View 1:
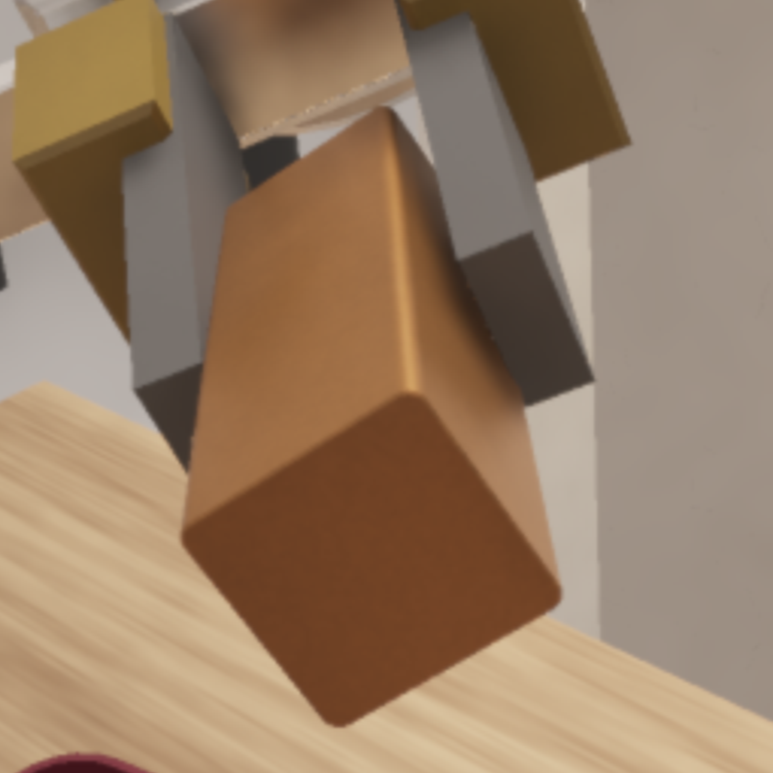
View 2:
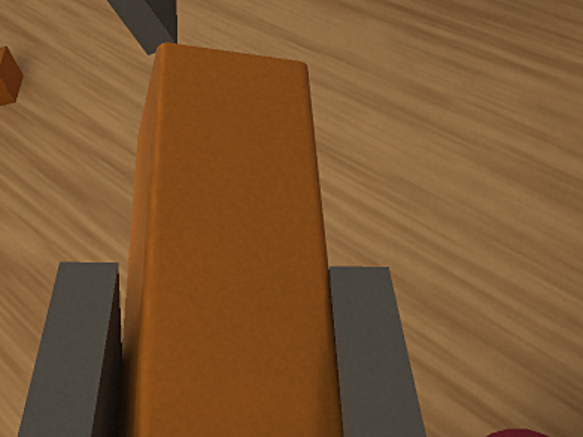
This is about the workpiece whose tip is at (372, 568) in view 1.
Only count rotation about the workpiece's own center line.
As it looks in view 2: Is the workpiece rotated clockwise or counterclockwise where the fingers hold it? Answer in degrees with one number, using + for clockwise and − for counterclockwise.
+11.0

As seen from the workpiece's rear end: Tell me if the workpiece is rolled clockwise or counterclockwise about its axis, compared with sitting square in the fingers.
Clockwise
